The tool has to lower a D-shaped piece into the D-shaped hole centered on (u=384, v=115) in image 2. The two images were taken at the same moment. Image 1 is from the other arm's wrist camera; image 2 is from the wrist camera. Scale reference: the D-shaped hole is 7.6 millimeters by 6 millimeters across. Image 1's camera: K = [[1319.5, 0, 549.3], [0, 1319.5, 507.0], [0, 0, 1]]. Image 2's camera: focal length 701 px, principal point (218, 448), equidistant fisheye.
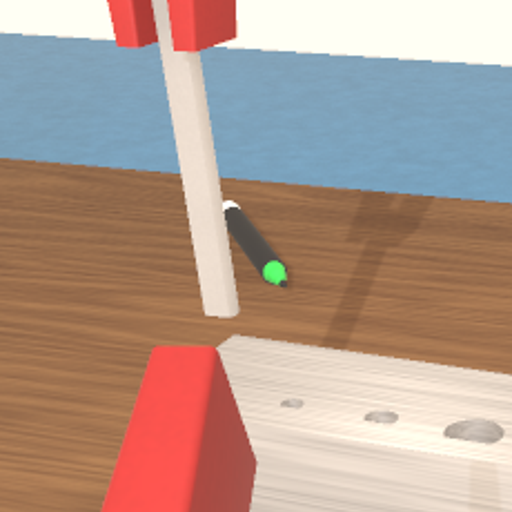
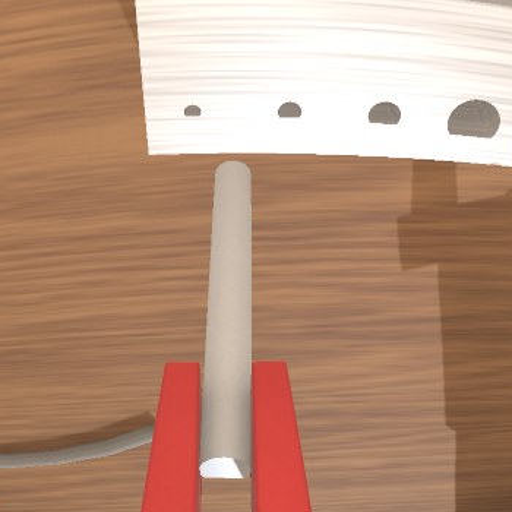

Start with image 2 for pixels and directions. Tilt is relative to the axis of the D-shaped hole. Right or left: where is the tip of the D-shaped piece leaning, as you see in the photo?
right
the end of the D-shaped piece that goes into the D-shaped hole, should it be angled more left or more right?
left
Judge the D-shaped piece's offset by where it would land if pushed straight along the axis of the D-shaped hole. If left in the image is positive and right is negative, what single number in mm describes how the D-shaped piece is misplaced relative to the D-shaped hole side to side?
+34 mm
